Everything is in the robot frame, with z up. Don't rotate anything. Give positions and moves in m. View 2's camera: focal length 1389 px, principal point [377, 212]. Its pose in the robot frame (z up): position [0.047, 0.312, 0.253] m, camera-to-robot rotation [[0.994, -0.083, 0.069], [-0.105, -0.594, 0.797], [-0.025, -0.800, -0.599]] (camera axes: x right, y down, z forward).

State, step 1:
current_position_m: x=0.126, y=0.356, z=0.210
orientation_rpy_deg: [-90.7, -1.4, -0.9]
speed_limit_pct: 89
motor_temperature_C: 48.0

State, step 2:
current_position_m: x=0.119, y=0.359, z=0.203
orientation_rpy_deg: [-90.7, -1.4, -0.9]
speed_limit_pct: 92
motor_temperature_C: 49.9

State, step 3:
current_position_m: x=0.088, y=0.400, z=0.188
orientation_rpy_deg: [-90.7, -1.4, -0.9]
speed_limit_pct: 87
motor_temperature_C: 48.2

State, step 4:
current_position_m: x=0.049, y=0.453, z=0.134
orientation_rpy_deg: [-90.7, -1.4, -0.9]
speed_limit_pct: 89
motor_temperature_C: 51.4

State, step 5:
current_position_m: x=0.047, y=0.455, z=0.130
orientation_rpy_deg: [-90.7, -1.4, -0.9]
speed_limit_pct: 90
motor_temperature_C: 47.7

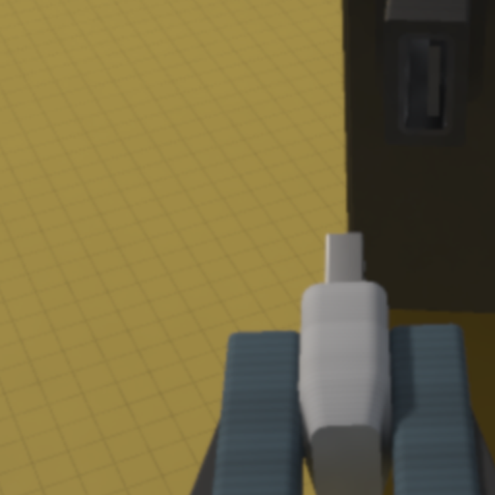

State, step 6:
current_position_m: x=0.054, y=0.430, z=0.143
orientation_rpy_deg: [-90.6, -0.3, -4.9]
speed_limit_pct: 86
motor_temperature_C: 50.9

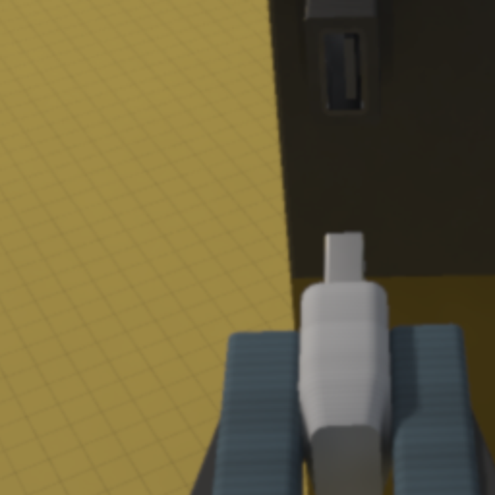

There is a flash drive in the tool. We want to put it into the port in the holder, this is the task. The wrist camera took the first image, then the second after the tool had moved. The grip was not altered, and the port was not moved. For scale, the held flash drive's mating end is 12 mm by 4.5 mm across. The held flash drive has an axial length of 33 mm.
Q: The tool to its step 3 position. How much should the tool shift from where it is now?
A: x=0.034, y=-0.030, z=0.045

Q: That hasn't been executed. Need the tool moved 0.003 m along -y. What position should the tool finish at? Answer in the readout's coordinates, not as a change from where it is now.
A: x=0.054, y=0.427, z=0.143
